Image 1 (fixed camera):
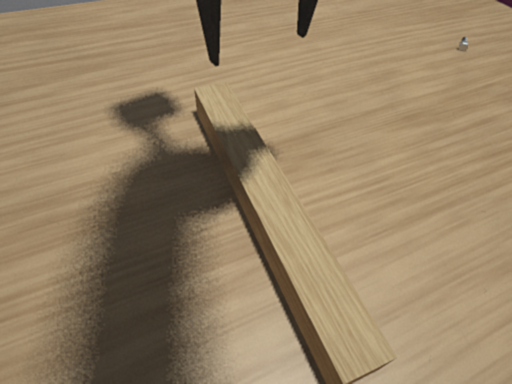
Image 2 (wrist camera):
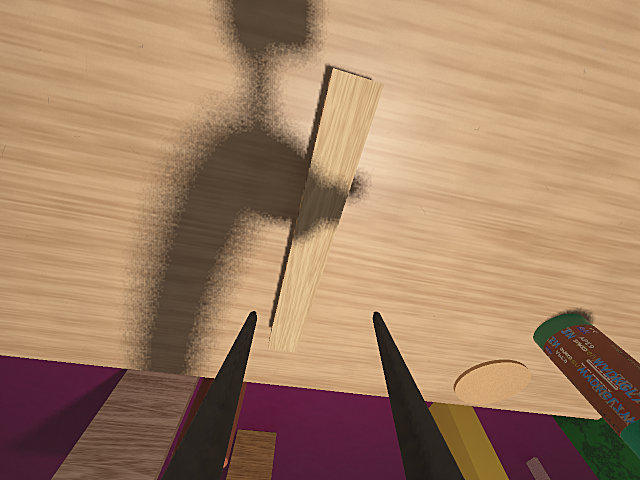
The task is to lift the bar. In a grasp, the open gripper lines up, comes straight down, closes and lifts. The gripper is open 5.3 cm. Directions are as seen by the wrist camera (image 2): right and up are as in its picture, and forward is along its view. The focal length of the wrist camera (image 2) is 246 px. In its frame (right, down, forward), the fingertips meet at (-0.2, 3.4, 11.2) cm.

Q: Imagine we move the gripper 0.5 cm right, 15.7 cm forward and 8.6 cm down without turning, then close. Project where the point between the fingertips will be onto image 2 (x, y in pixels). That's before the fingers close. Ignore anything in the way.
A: (322, 349)

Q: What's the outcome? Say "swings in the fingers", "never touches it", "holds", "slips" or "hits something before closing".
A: never touches it

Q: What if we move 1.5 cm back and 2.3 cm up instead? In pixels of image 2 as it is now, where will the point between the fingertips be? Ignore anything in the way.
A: (314, 268)

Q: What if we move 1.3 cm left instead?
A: (287, 315)

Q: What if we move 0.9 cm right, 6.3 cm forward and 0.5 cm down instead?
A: (328, 295)

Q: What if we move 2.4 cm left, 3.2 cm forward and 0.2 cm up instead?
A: (274, 295)
